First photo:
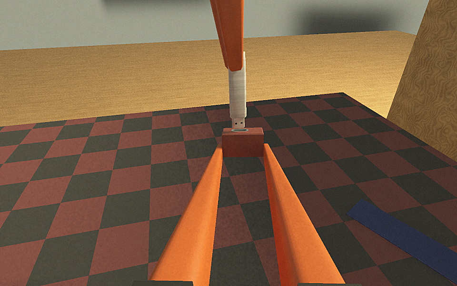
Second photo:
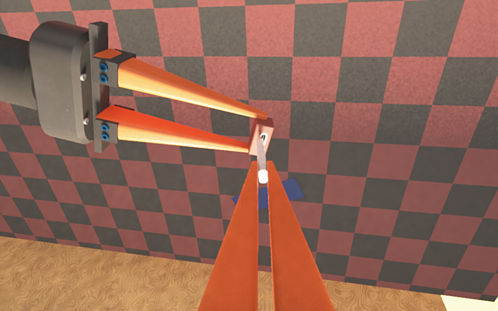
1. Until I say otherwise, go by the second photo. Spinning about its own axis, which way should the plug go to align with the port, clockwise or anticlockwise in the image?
It should go clockwise.
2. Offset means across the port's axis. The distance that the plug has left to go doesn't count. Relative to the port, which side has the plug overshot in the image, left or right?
Left
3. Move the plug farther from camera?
Yes
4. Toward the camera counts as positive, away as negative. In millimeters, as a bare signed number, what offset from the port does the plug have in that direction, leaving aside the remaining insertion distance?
1.9
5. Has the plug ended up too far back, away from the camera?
No
